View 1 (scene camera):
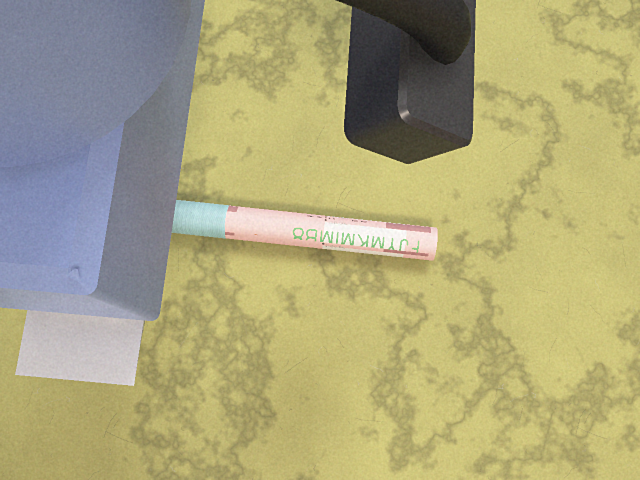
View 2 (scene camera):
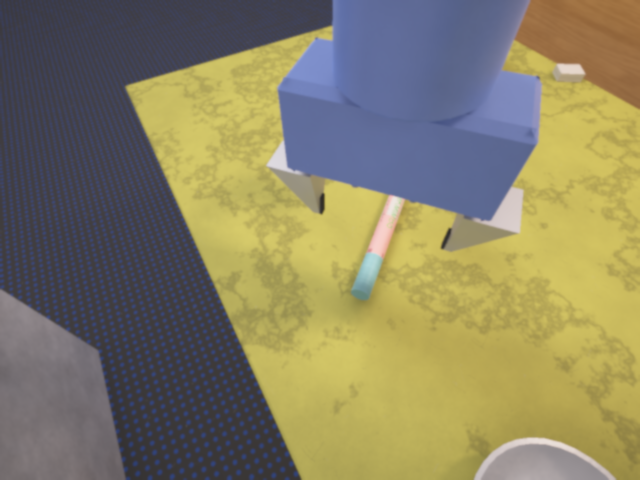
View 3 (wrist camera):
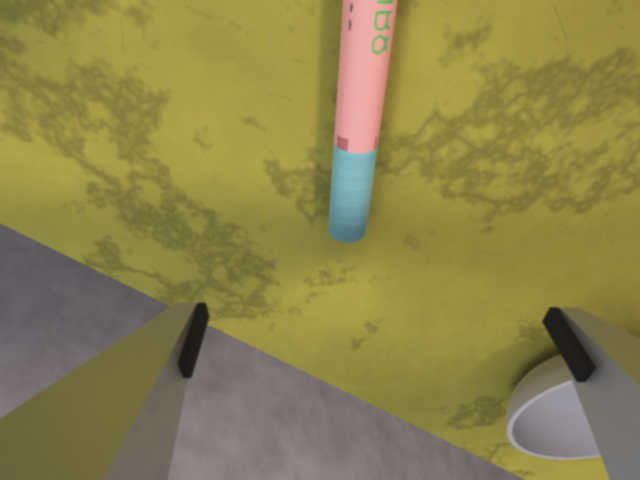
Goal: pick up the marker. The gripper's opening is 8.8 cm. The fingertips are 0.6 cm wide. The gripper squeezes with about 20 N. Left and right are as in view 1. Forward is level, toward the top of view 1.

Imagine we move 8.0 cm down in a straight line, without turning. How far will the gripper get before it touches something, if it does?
About 7.6 cm
